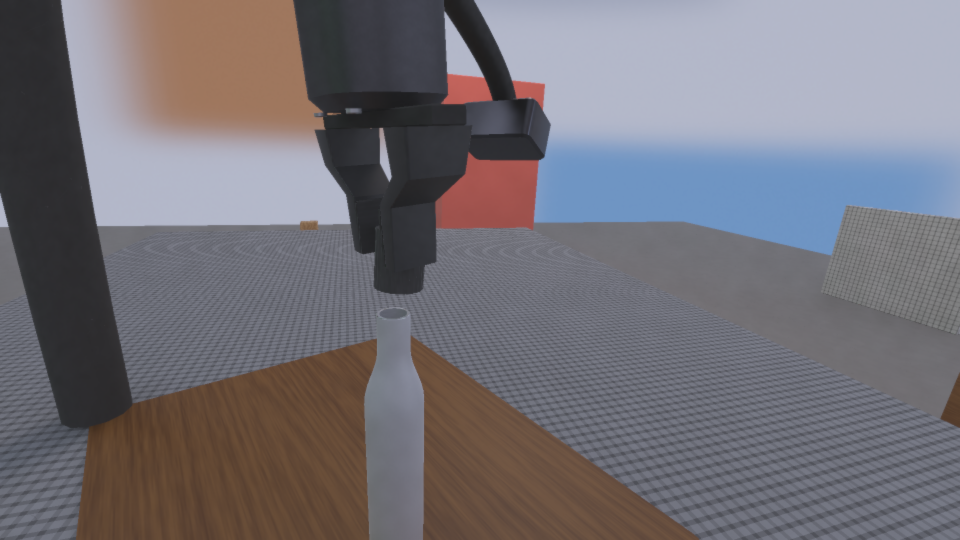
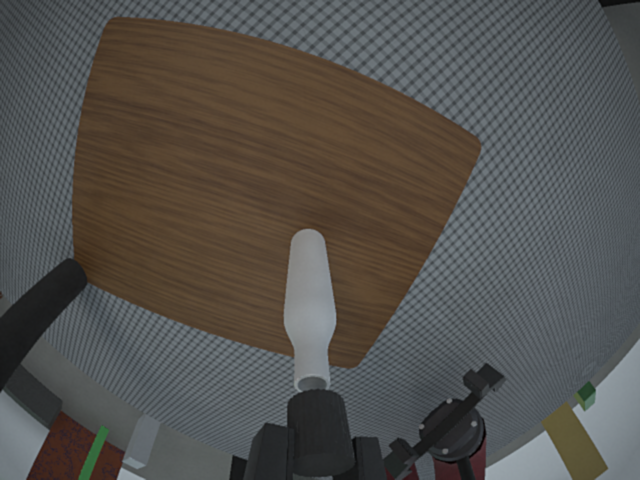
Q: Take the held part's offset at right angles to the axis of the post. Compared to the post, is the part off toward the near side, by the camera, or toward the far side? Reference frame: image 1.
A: Toward the far side, 1.2 mm.
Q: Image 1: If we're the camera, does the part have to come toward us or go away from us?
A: toward us
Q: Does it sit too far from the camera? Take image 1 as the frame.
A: Yes.
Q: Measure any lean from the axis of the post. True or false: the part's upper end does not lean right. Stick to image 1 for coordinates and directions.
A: false
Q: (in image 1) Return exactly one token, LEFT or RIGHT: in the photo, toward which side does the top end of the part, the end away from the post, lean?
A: RIGHT
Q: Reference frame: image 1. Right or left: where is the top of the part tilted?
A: right
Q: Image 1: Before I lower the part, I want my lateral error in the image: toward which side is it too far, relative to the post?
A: The right.
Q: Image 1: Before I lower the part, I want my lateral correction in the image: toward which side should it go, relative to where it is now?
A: The left.
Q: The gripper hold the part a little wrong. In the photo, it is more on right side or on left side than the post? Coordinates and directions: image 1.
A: Right side
